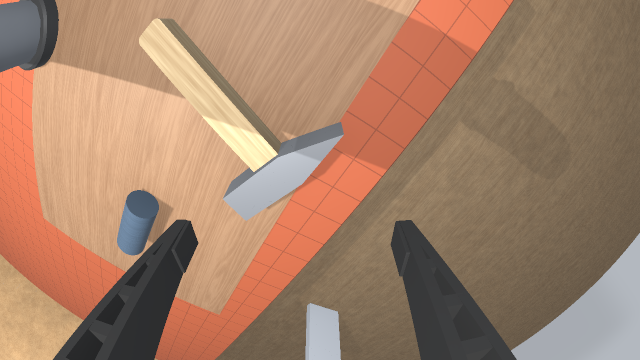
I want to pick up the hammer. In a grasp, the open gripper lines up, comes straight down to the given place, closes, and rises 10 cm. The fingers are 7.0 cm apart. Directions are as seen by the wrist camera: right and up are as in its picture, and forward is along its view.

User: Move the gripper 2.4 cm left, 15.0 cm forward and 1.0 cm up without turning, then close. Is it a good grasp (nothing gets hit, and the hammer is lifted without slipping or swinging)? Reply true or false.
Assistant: false
